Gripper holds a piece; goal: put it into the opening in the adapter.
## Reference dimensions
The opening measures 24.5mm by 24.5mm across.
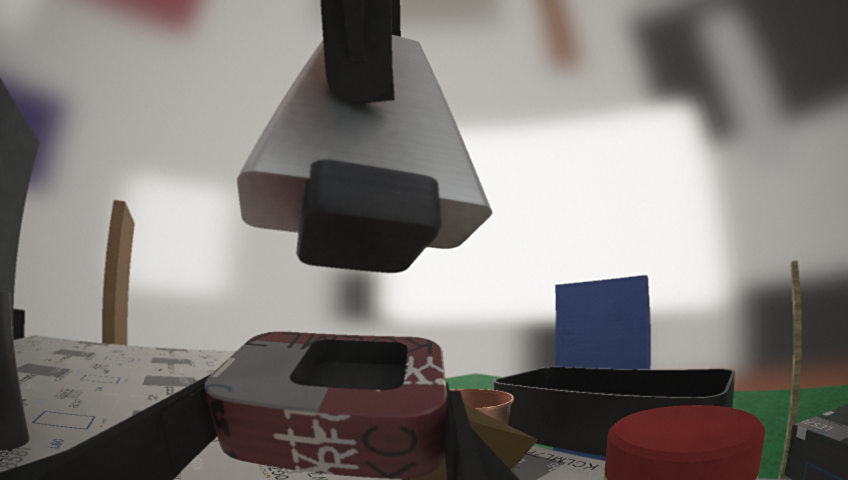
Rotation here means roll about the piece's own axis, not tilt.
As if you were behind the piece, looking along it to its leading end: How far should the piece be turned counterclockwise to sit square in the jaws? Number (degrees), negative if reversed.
-22.4
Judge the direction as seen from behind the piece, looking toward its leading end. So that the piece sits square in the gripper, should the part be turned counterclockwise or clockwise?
clockwise
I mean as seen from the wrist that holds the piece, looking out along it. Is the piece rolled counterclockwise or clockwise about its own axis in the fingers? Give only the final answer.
counterclockwise
